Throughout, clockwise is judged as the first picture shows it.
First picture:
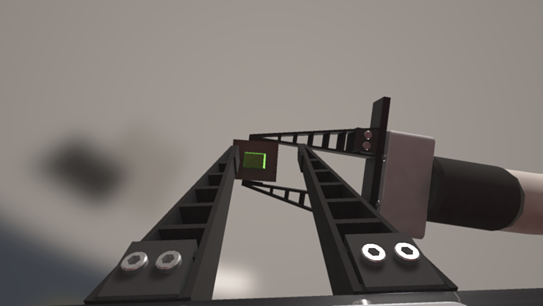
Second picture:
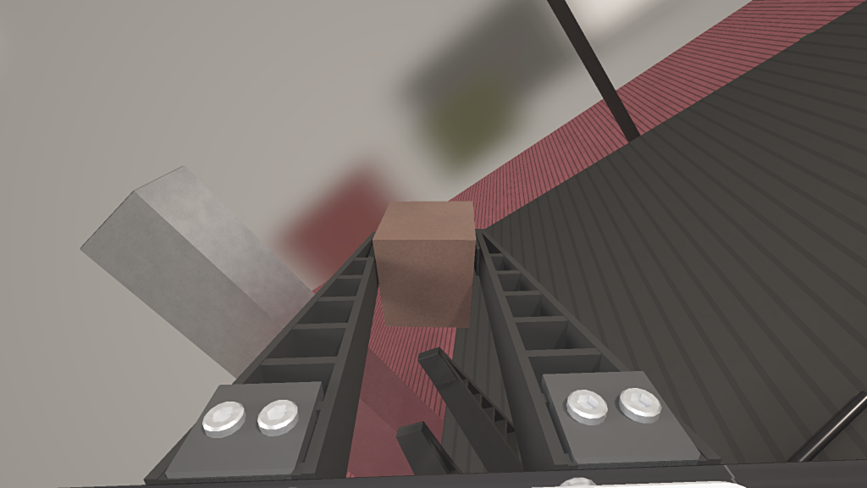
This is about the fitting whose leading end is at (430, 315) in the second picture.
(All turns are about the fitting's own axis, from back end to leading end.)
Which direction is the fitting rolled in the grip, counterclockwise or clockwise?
Counterclockwise
